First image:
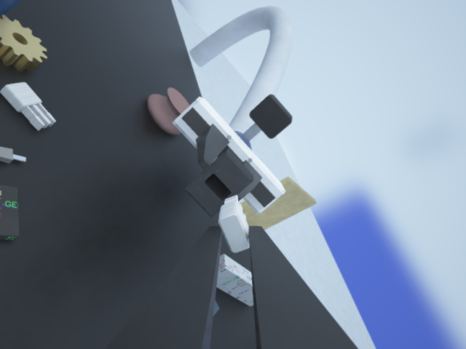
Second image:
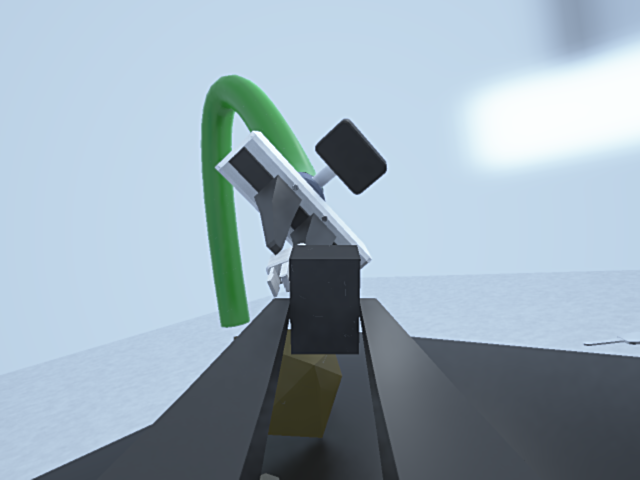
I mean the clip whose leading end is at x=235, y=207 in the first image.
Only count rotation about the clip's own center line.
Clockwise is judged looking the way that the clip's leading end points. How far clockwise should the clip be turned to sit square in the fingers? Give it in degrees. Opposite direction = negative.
21
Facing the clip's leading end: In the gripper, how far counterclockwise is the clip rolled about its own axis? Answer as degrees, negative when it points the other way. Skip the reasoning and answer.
-21
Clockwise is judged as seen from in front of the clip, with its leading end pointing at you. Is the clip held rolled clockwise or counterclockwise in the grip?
clockwise
